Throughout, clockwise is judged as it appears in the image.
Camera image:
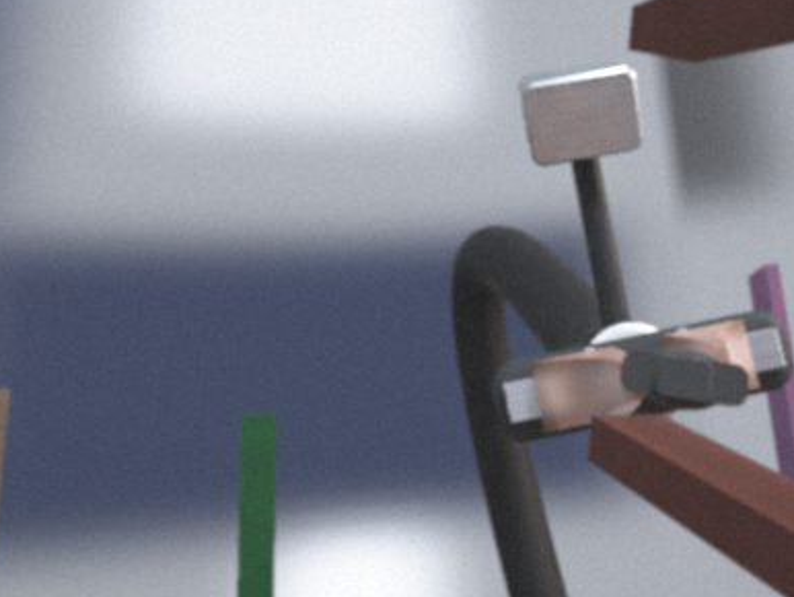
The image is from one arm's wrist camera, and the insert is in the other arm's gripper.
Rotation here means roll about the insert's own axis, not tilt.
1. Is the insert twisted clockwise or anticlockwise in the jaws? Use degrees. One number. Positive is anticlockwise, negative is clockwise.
-19

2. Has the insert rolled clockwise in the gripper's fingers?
yes
